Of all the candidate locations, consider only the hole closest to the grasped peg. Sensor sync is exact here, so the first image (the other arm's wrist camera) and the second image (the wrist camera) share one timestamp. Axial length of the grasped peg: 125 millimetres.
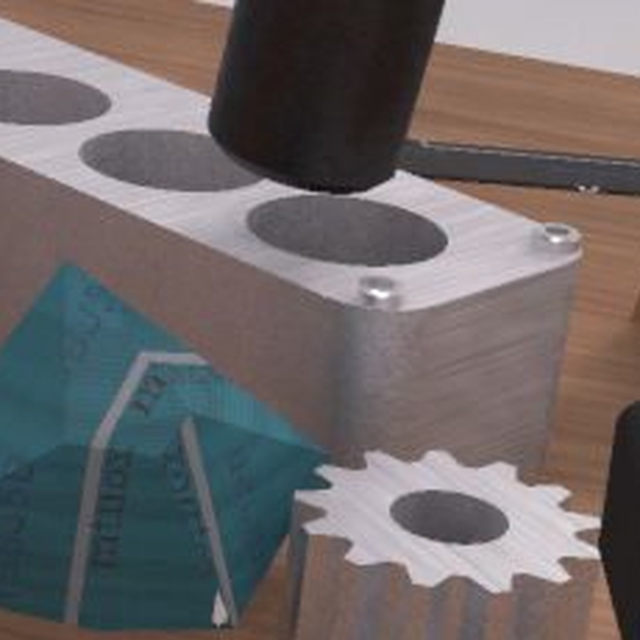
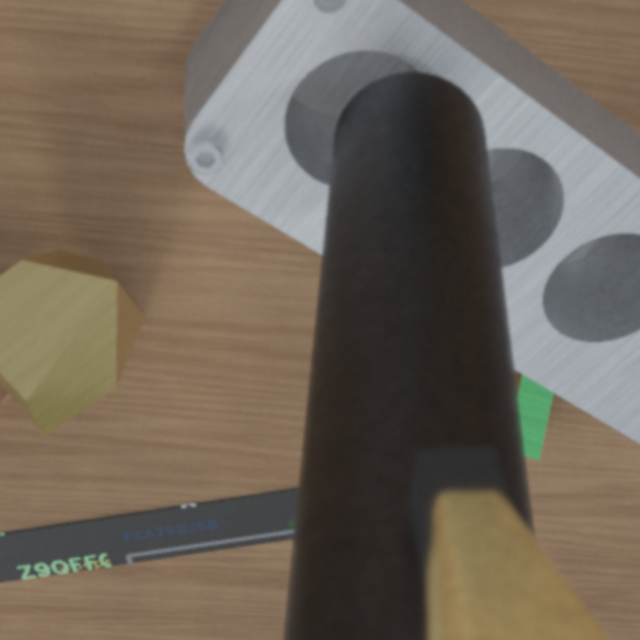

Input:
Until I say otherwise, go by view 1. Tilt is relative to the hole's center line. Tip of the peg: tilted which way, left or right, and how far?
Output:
8° to the left

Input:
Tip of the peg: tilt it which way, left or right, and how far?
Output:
8° to the right

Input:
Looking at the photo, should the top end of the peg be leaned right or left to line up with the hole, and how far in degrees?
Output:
Left, 8°

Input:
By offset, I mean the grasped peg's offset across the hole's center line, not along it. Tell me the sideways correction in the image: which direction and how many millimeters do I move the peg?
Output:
Right, 7.6 mm

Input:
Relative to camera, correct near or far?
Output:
Far

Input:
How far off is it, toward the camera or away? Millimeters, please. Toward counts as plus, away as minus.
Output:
+1.2 mm

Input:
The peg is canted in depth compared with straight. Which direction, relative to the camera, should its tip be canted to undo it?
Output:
Toward the camera

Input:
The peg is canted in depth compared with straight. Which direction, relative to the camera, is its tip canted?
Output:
Away from the camera
